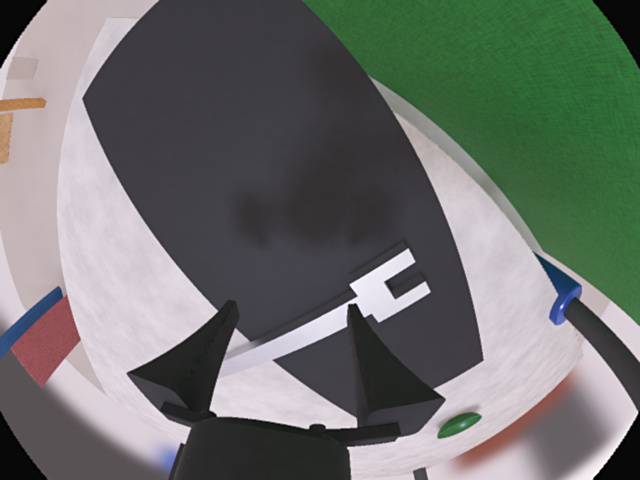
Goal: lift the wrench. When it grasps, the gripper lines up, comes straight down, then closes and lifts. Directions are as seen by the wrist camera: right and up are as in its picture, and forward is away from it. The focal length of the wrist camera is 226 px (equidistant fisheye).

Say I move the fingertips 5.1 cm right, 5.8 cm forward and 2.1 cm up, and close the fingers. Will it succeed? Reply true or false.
false

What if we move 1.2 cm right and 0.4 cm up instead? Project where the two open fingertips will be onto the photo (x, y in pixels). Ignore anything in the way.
(256, 304) and (367, 305)

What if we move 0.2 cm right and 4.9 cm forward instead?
(261, 291) and (342, 293)

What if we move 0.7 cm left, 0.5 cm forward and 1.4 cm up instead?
(230, 284) and (335, 287)
